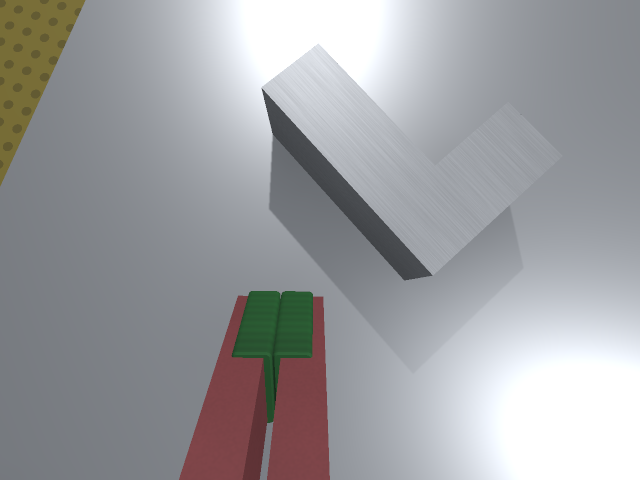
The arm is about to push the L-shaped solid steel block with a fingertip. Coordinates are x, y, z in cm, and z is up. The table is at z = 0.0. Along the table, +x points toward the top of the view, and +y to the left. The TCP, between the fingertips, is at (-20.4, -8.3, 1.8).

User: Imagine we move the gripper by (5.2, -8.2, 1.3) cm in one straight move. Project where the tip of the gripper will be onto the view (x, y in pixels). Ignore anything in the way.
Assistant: (530, 165)

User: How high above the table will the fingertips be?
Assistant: 3.1 cm

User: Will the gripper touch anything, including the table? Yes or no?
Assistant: Yes

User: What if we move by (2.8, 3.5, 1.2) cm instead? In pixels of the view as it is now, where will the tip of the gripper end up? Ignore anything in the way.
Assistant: (169, 236)

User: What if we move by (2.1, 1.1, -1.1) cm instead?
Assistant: (255, 264)
